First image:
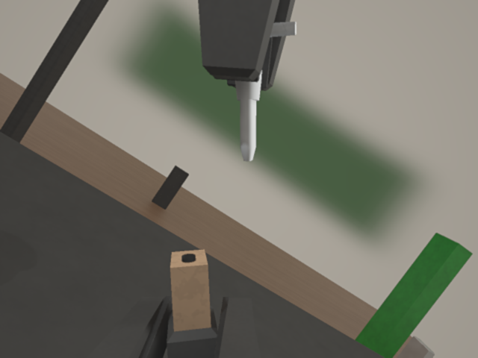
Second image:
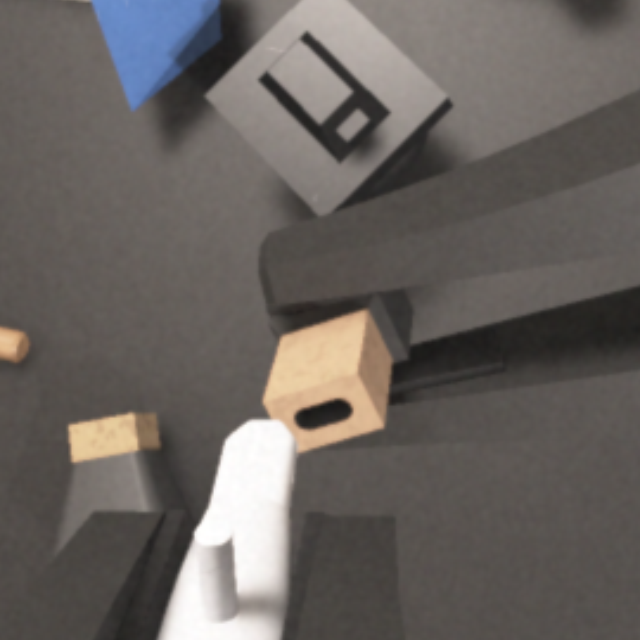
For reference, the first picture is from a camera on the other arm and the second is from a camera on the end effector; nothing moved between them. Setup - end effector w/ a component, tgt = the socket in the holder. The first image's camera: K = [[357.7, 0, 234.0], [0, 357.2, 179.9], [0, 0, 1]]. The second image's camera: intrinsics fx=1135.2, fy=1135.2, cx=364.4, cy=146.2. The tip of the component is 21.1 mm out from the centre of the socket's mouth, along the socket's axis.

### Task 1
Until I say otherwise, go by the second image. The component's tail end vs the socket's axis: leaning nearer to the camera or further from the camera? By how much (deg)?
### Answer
nearer, 4°
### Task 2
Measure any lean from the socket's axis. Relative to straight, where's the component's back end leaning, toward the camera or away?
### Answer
It's leaning toward the camera.
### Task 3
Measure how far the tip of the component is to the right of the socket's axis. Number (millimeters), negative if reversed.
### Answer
-5.4
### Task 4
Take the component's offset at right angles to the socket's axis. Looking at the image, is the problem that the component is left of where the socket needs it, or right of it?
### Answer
It's left of it.
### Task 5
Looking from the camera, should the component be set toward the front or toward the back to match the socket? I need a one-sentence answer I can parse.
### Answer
It should be set toward the back.
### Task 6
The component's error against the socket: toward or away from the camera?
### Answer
Toward
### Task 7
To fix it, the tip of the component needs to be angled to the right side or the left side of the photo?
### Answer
It needs to be angled to the right side.
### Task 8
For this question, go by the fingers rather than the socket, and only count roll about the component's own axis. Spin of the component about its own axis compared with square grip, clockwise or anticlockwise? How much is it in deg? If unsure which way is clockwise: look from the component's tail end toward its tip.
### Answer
0°
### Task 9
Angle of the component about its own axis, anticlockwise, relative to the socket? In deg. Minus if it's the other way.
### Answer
-22
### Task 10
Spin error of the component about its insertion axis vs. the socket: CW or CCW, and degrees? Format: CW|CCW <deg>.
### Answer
CW 22
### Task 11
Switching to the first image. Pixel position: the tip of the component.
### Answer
(248, 160)
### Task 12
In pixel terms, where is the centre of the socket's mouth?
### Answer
(188, 257)
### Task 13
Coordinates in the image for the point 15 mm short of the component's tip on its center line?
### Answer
(248, 88)
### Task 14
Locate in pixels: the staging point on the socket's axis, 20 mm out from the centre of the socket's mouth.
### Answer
(183, 167)
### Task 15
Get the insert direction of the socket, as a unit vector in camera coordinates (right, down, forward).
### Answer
[0.04, 1.00, 0.08]
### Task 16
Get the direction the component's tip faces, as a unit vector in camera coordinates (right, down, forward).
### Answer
[0.01, 0.99, 0.16]
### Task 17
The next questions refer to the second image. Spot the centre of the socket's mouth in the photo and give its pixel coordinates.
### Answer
(323, 414)
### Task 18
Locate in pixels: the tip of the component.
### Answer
(265, 427)
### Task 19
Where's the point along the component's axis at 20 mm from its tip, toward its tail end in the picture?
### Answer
(235, 583)
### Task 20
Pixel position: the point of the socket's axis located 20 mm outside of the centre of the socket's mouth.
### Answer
(297, 540)
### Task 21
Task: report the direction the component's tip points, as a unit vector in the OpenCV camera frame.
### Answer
[0.03, -0.34, 0.94]
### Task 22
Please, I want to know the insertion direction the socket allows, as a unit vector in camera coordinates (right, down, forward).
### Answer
[0.09, -0.39, 0.92]
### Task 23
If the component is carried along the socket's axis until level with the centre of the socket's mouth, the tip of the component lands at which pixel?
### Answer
(298, 307)
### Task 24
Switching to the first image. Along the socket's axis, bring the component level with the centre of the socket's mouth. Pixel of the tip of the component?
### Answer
(251, 256)
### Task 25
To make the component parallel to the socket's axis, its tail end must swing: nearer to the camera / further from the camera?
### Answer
further
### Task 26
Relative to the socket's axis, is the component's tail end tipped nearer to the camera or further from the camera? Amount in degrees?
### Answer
nearer, 4°
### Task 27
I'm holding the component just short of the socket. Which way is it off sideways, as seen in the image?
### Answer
Right.
